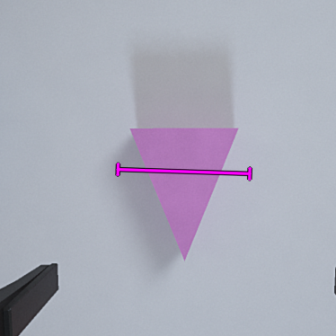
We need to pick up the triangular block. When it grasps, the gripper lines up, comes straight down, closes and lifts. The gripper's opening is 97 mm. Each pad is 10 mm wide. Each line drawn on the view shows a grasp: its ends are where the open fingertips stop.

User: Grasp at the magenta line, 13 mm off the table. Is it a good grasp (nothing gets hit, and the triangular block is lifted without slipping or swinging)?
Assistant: Yes.
